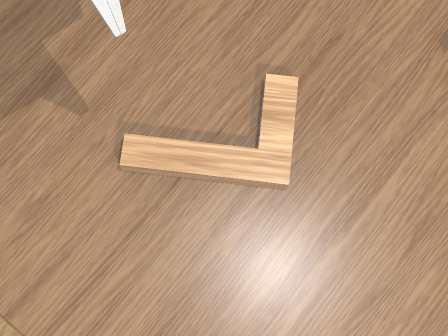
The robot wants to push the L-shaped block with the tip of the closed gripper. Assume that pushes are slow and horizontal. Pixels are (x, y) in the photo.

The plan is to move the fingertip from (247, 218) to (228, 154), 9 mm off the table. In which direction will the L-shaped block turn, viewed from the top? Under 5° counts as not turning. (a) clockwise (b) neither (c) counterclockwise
b
